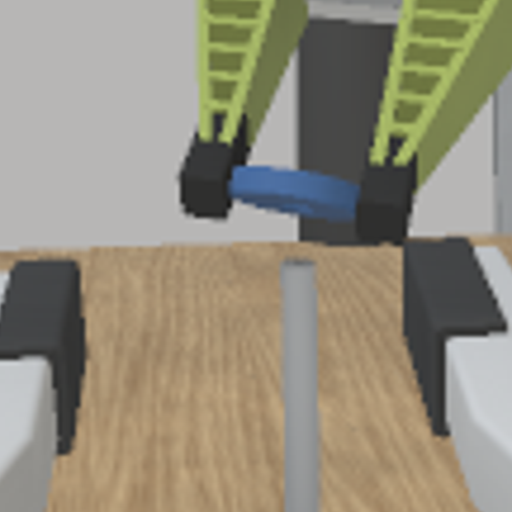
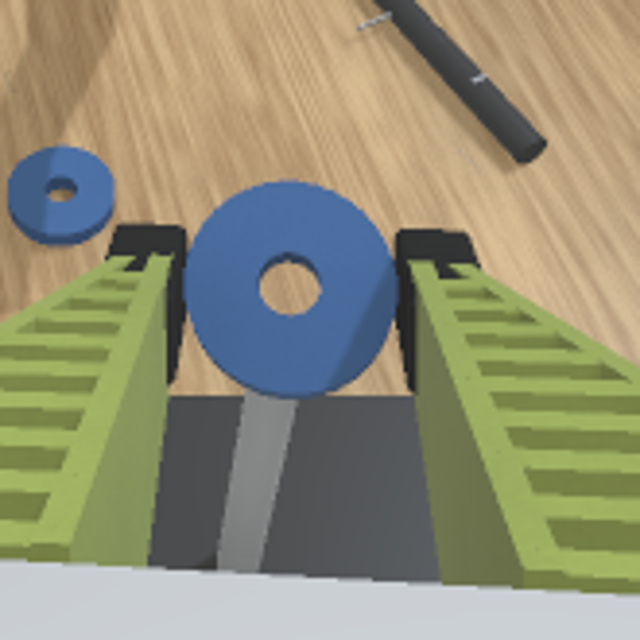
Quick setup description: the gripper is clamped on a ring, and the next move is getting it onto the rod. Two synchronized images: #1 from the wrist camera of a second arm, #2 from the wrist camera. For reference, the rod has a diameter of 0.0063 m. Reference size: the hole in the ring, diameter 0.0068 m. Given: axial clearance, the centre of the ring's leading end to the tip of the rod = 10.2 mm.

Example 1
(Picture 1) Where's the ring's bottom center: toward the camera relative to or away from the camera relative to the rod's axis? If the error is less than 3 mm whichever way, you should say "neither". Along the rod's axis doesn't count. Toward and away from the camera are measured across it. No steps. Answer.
neither
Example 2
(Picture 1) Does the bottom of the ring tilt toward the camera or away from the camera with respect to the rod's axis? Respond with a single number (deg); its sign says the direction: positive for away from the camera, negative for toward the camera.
-19
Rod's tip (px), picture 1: [298, 261]
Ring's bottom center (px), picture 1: [293, 206]
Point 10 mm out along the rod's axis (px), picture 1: [296, 205]
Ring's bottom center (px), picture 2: [289, 292]
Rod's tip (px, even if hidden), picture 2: [278, 357]
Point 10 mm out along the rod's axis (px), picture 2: [288, 311]
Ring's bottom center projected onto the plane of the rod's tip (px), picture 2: [280, 339]
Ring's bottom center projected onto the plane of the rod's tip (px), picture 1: [294, 263]
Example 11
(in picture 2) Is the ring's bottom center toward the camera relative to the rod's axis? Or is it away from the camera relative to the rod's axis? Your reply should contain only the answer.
Away
